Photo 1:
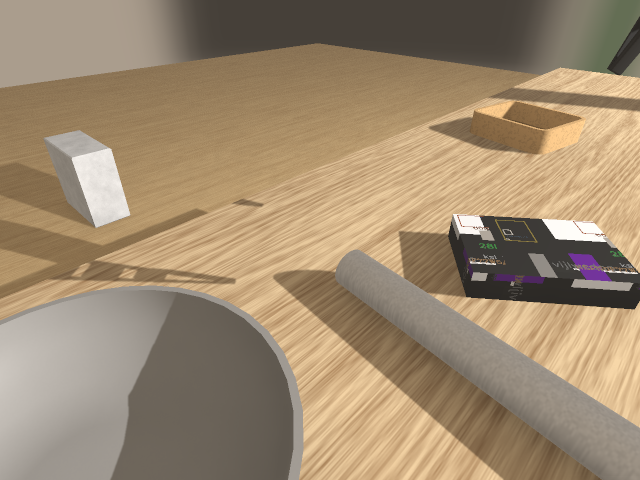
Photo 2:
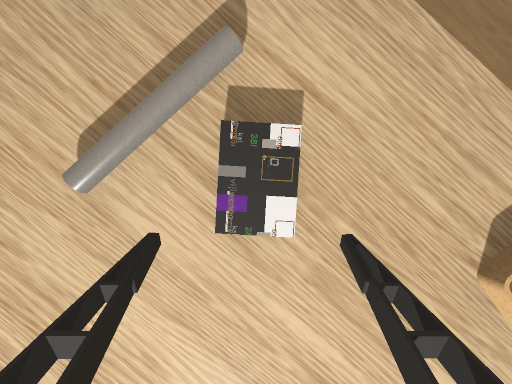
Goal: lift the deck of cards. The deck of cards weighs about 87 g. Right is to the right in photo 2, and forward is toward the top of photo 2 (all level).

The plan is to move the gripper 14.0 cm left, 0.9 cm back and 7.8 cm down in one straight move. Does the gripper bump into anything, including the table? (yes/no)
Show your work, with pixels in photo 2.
Path of the gripper's tip: [251, 239] to [65, 228]
Height above the table: 11.0 cm to 3.2 cm
Nothing is in the way.
Answer: no

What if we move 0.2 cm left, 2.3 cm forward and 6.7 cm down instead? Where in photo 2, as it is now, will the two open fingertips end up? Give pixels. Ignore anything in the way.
[191, 186] and [306, 187]

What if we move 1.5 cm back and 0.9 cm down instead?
[167, 264] and [333, 265]

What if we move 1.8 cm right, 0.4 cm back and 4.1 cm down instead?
[213, 230] and [346, 231]
